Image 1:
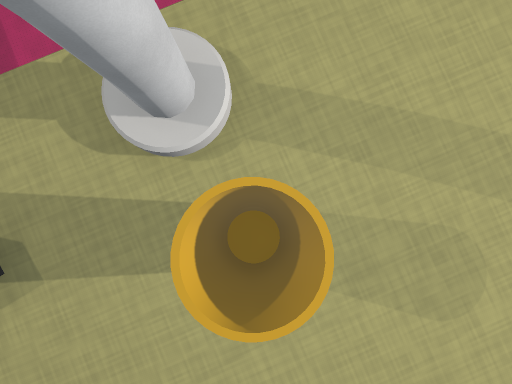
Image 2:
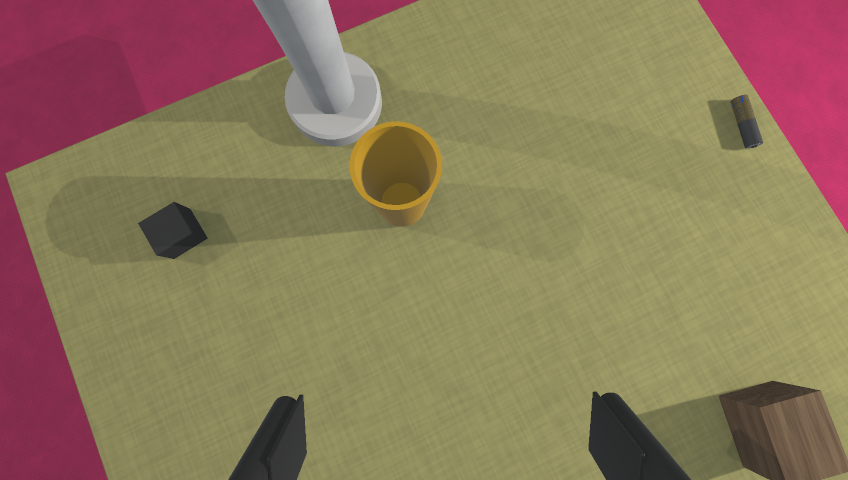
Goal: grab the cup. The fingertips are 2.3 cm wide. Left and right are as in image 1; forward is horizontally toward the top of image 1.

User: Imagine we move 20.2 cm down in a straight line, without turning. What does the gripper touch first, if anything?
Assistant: Nothing
